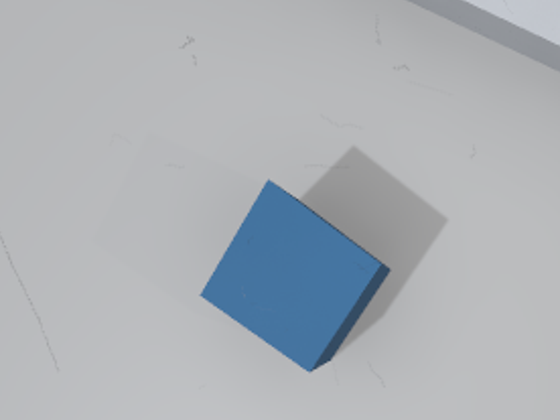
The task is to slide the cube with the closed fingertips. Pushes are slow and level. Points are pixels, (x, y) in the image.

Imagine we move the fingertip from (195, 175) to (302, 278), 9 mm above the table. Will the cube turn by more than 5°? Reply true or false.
false
